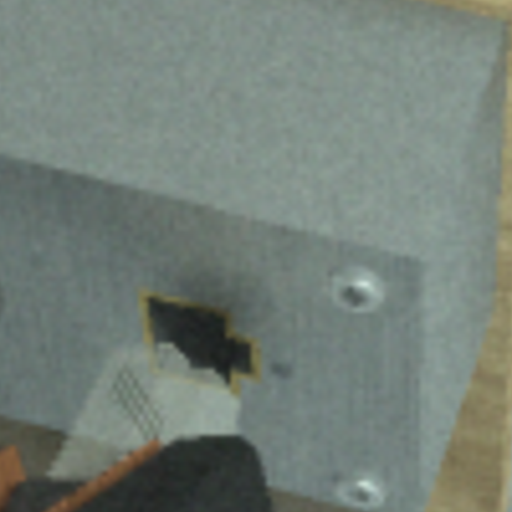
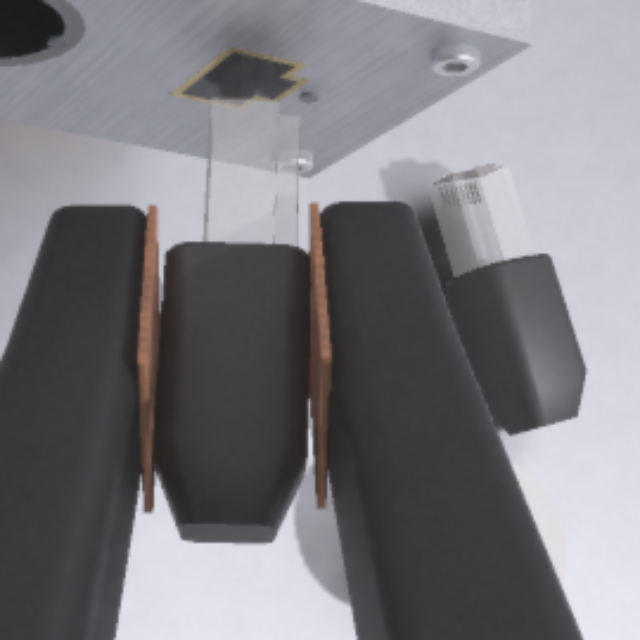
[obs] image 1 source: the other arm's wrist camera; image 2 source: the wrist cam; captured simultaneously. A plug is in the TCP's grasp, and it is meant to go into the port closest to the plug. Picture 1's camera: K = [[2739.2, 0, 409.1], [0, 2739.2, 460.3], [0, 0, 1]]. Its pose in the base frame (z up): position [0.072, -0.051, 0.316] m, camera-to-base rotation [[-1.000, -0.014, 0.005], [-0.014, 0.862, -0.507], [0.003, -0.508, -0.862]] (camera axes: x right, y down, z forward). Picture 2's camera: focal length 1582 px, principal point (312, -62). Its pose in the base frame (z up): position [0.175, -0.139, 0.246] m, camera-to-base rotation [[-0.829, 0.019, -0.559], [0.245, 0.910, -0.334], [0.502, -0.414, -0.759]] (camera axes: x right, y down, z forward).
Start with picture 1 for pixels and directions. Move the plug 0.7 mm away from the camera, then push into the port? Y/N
No. Swing the plug's rear end 2.8° right, pivoting on its tip. Twist it 27.7° clockwise, as seen from its rear end. Then make that move, and guide it straight in.
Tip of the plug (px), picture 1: (178, 385)
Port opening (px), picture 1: (190, 343)
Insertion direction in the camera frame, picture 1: [0.29, -0.82, 0.49]
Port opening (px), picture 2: (237, 79)
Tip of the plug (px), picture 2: (244, 122)
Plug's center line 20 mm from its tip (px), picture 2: (236, 318)
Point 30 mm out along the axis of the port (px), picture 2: (231, 378)
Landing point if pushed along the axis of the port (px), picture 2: (245, 78)
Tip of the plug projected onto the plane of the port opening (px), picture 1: (196, 341)
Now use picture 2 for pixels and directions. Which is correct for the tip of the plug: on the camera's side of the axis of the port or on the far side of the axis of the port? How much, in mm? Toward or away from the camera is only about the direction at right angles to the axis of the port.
0.2 mm to the camera's side
